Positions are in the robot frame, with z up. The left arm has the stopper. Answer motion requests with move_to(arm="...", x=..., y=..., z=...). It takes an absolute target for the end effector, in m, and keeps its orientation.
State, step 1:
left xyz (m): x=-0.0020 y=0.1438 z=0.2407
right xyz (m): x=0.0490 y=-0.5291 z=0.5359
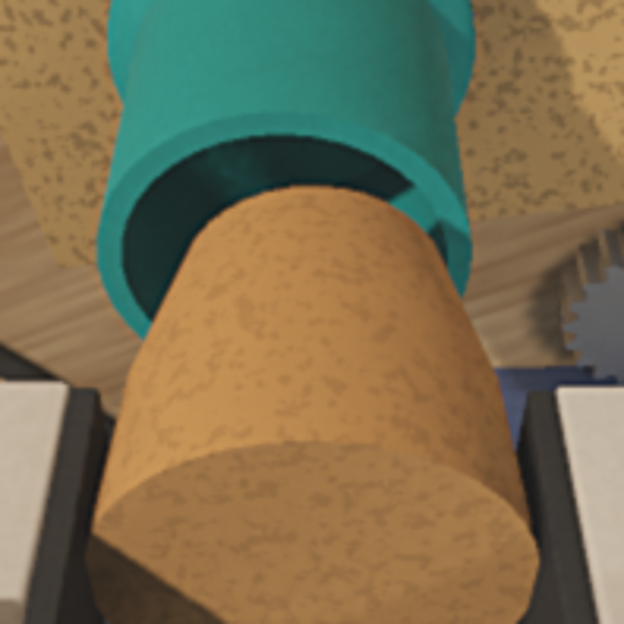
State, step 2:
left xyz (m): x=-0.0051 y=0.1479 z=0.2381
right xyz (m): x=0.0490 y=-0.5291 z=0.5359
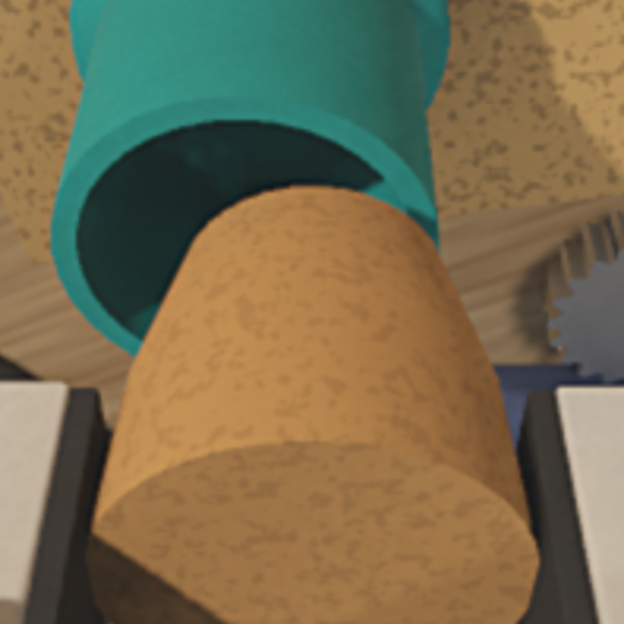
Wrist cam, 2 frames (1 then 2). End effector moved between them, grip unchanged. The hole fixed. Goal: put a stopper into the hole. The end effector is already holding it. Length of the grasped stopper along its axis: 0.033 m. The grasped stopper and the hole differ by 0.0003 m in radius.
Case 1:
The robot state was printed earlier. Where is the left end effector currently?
x=-0.0051 y=0.1479 z=0.2381
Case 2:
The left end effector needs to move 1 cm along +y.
move_to(arm="left", x=-0.0051, y=0.1579, z=0.2381)
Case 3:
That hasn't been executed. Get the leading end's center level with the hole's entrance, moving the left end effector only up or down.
move_to(arm="left", x=-0.0051, y=0.1479, z=0.2339)
